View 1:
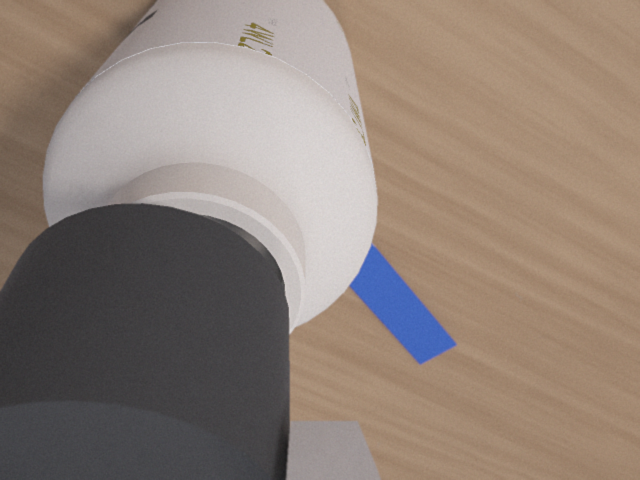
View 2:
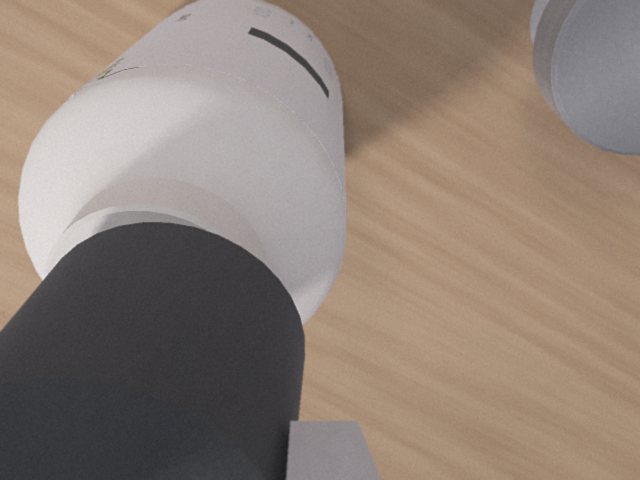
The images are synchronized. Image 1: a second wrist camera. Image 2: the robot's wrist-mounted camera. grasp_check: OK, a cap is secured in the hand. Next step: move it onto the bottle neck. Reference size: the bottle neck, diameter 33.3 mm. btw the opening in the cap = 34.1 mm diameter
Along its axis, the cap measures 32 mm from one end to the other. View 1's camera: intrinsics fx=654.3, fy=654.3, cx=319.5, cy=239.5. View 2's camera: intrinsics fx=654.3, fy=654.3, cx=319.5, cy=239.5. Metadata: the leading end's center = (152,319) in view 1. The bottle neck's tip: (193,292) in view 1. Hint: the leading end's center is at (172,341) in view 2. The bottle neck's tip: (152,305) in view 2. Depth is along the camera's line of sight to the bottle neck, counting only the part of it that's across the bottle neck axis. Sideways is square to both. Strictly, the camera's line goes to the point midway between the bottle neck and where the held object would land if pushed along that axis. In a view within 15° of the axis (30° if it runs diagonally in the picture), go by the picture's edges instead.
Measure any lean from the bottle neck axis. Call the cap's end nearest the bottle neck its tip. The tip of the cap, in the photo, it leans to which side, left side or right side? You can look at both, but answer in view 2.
right
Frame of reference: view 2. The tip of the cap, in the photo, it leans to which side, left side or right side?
right
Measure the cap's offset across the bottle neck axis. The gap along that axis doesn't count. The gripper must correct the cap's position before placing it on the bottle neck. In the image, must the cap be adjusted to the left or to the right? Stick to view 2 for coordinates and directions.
To the left
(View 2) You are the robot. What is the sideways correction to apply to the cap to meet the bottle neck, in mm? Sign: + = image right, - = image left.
-4.5 mm
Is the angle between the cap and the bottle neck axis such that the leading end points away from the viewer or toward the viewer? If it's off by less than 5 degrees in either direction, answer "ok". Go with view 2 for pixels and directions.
ok
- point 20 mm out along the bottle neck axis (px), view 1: (170,391)
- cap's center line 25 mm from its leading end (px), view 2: (115,479)
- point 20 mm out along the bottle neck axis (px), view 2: (113,398)
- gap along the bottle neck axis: 7.3 mm
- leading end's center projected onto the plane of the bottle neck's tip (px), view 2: (182,311)
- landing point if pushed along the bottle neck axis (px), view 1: (162,287)
